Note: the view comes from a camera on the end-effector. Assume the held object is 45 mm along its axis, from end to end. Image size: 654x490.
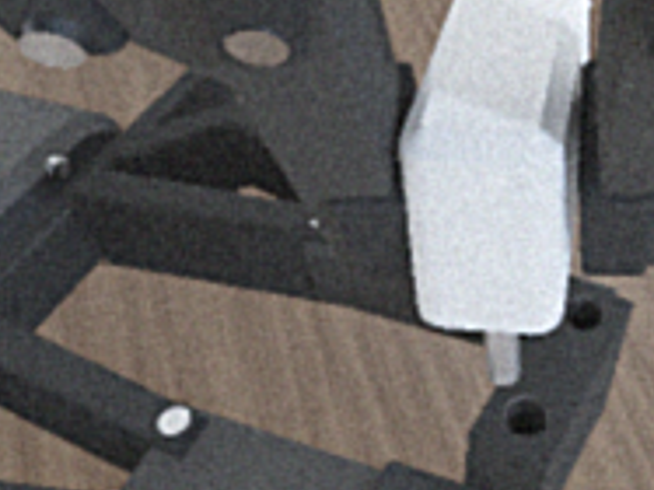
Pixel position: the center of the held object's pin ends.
(513, 322)
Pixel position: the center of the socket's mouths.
(556, 362)
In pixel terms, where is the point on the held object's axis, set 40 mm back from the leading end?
(504, 83)
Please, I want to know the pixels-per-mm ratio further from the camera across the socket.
6.1
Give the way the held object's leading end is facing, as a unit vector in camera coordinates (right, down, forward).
[0.00, 0.79, 0.61]
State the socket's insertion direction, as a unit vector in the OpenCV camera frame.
[-0.10, 0.68, 0.73]
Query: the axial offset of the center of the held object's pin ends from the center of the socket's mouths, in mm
4.2 mm
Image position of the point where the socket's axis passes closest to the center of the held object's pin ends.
(559, 346)
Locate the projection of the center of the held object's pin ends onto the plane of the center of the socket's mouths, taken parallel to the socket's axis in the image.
(511, 338)
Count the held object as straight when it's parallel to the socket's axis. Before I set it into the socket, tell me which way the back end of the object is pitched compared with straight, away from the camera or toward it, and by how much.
Away from the camera by 9°
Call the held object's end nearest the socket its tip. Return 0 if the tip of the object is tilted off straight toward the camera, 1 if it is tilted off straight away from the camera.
0
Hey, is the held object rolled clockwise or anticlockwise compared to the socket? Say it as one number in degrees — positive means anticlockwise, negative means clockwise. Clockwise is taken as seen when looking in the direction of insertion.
19
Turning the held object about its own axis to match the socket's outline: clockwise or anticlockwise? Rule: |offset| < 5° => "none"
Clockwise
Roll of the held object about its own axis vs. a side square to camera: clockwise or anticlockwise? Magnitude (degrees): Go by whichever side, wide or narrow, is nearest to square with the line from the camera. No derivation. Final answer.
Clockwise, 10°
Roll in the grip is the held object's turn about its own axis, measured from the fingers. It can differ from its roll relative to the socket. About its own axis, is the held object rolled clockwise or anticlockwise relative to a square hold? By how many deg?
Clockwise, 7°
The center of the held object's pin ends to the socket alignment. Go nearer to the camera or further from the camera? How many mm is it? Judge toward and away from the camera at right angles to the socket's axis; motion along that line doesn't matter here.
Nearer, 2.7 mm
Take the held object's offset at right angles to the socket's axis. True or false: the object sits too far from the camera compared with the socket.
True
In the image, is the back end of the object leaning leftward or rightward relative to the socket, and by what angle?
Leftward, 7°
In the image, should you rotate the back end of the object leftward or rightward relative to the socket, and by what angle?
Rightward, 7°
